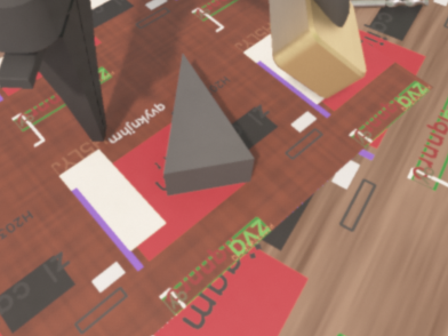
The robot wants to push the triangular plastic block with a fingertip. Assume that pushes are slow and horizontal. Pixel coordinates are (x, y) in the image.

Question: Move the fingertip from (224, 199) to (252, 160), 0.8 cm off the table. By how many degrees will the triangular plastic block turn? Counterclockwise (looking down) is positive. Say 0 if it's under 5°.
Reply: 28
